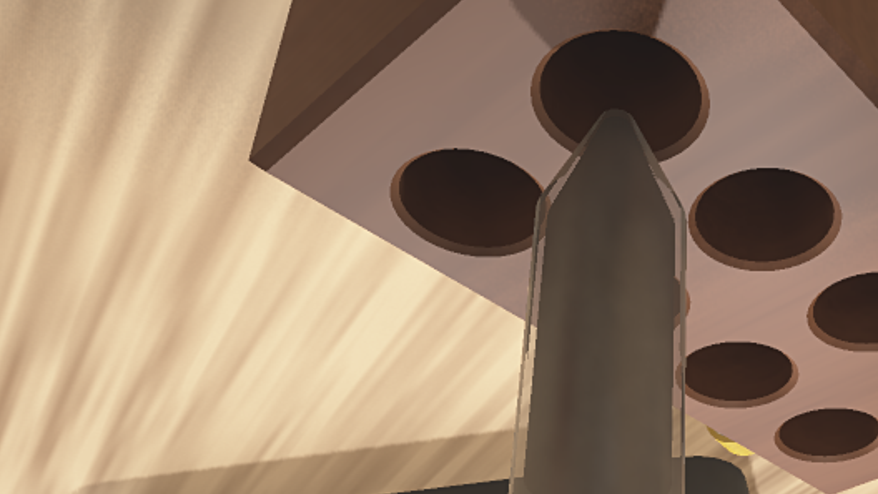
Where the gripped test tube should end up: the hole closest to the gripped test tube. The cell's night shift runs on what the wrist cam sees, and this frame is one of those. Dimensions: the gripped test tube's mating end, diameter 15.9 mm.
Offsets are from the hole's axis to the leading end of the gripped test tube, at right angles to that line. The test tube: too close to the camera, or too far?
Too far
